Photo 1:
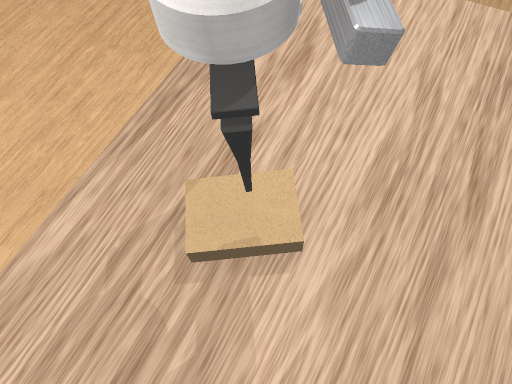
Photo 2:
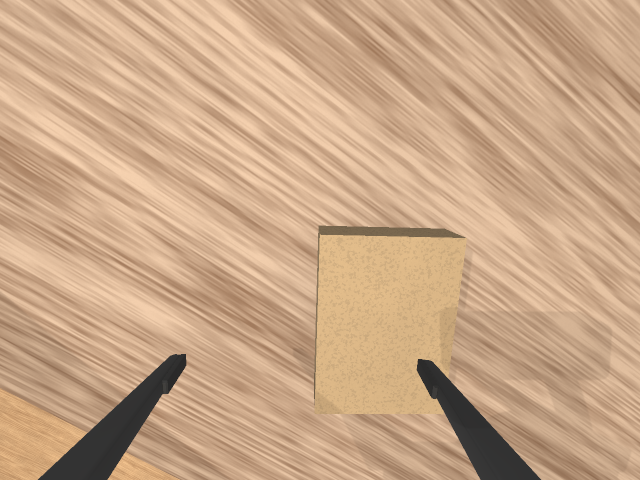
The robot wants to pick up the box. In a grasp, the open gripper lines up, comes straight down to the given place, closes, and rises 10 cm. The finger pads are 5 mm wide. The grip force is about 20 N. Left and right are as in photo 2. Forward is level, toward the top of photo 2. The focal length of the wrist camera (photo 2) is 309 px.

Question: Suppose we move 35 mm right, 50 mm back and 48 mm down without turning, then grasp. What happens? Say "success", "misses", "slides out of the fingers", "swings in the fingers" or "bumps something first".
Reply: success

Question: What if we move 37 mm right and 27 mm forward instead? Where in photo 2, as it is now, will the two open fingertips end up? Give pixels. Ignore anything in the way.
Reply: (286, 287) and (523, 294)

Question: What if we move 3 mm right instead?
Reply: (194, 359) and (424, 364)

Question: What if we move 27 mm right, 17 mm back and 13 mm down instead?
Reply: (268, 376) and (466, 380)
